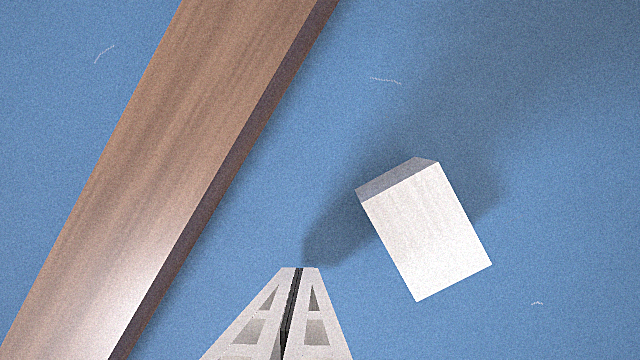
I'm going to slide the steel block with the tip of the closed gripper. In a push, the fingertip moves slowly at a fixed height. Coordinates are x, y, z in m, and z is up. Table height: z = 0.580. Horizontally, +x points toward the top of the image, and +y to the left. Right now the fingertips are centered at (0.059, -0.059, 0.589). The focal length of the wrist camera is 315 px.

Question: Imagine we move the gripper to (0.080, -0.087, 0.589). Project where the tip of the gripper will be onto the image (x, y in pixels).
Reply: (386, 221)

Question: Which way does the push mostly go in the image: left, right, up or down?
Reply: right

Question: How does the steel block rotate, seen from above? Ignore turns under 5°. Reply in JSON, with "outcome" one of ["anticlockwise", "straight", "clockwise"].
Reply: {"outcome": "clockwise"}
